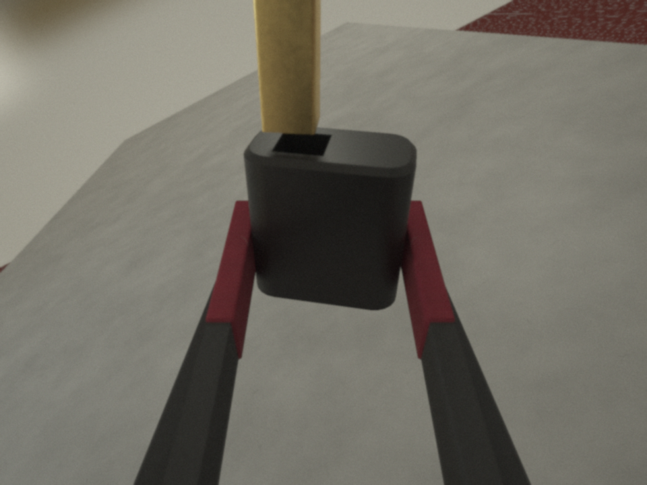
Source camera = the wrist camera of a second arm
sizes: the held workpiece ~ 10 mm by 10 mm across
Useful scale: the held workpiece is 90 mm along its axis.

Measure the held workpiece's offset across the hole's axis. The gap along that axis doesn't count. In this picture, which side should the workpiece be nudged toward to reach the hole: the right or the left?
It should be nudged toward the right.
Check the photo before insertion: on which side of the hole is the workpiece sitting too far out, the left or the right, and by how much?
The left, 2.0 mm
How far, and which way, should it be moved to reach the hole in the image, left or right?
2.0 mm right
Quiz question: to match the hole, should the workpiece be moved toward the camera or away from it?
Away from it
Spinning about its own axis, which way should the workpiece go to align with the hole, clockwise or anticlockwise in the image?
It should go clockwise.
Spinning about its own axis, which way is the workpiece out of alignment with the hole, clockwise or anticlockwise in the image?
It's out anticlockwise.
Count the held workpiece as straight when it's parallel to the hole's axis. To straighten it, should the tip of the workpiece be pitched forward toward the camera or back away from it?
The tip should be pitched back away from the camera.
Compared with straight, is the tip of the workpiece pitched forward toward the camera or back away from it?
The tip is pitched forward toward the camera.
